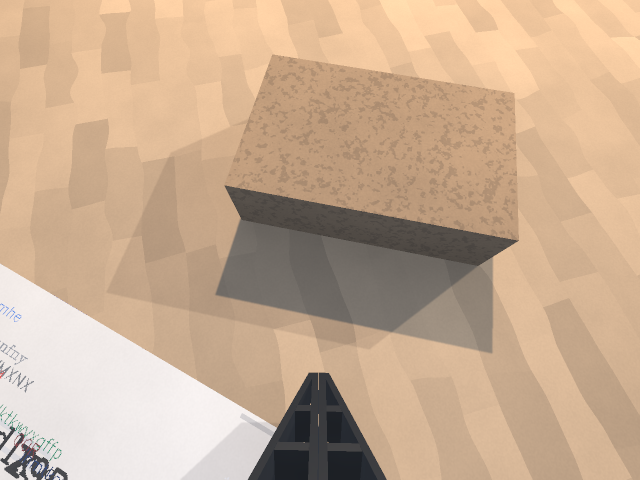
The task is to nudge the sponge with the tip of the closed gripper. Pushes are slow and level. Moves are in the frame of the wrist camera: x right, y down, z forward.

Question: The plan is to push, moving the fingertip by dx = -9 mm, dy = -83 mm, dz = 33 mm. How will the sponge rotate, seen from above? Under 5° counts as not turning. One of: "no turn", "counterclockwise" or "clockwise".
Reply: clockwise

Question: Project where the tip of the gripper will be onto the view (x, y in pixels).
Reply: (297, 156)

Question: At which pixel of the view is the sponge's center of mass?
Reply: (373, 158)

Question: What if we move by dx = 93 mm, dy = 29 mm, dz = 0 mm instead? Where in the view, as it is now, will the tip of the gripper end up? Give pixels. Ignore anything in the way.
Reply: (600, 470)

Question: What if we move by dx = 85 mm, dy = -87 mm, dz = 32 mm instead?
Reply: (516, 146)
